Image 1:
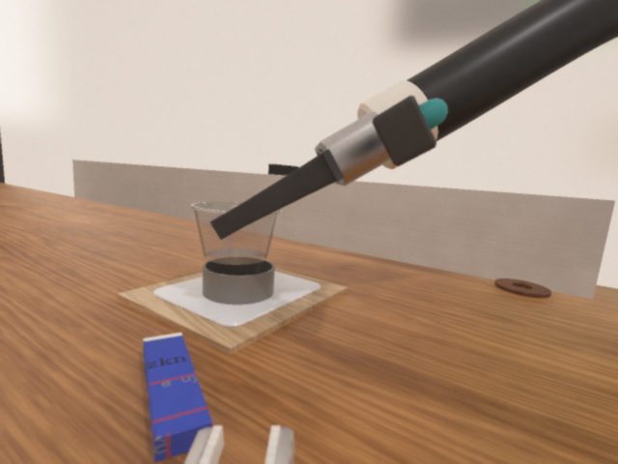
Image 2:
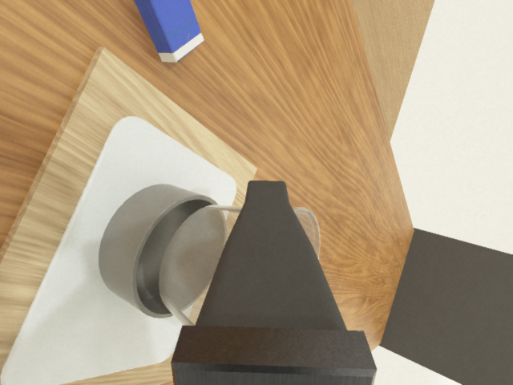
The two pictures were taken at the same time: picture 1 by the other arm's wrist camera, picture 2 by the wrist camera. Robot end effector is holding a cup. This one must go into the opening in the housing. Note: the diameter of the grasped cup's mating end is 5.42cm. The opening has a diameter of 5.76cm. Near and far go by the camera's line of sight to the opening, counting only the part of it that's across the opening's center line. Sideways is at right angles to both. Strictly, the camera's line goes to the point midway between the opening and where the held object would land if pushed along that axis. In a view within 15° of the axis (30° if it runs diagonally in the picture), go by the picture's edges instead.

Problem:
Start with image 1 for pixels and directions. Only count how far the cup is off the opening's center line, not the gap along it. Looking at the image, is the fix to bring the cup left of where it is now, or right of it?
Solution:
The fix is to bring it right.
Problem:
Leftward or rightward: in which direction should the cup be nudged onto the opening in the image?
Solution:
Rightward
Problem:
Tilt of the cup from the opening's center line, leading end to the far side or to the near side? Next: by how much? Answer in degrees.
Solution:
0°
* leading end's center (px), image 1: [236, 256]
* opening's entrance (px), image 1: [239, 265]
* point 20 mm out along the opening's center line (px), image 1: [240, 242]
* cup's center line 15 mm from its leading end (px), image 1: [236, 239]
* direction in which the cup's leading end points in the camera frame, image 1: [-0.07, 0.98, 0.17]
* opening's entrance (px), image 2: [186, 256]
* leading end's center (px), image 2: [203, 259]
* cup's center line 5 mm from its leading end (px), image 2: [211, 262]
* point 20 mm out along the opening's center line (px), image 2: [218, 271]
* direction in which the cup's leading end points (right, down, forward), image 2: [-0.82, -0.24, 0.52]
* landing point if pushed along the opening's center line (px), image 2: [191, 253]
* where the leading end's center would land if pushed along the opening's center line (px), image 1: [235, 265]
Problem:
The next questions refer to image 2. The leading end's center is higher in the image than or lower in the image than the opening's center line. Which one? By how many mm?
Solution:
2.3 mm higher
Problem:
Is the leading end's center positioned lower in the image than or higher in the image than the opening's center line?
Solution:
higher
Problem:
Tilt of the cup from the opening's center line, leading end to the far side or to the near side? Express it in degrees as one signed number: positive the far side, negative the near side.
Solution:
0
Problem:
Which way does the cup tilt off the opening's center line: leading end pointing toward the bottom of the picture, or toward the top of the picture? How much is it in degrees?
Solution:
0°
